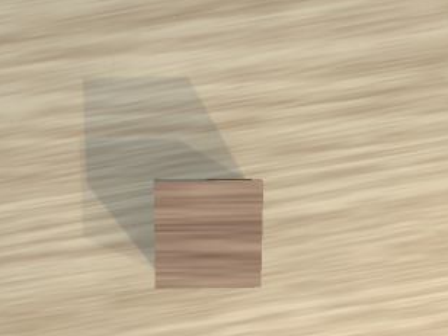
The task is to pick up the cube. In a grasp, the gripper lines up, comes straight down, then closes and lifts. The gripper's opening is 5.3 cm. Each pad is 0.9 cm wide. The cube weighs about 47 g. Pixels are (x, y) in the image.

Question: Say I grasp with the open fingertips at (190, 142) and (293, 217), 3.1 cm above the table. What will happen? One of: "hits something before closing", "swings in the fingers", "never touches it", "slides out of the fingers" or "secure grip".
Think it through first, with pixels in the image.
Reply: Way in: clear.
The fingers overlap it by 1.1 cm from their tips.
They meet a corner or a slope.
That's too steep for friction to hold.
Answer: slides out of the fingers
